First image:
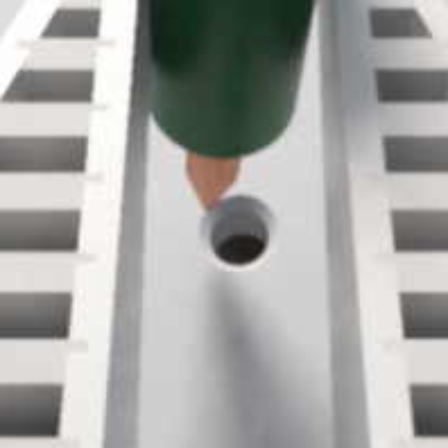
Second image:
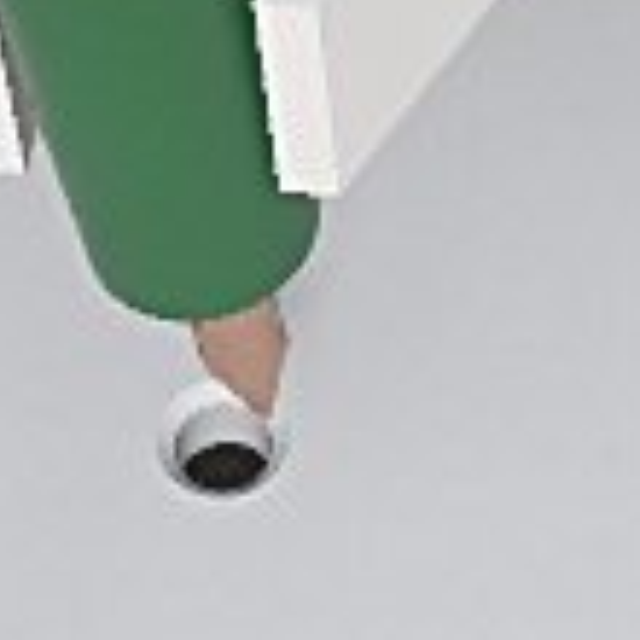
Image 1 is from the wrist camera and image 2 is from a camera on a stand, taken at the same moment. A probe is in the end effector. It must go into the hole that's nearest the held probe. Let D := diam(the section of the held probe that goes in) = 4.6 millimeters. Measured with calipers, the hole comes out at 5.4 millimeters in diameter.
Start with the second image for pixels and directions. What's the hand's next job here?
Swing the probe's top 8° right and 3° to the near side, pivoting on its tip. Move the probe 2.4 mm left and 0.9 mm to the far side. Then push it straight in.
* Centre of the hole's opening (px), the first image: (238, 232)
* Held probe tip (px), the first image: (207, 208)
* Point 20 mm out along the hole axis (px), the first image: (222, 107)
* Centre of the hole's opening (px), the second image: (222, 437)
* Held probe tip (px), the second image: (266, 414)
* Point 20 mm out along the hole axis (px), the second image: (206, 244)
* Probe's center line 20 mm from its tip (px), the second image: (198, 207)
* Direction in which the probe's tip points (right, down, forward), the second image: [0.14, 0.63, 0.77]
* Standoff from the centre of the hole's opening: 3.8 mm
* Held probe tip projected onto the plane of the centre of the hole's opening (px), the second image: (268, 448)
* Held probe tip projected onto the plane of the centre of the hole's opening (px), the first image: (210, 229)
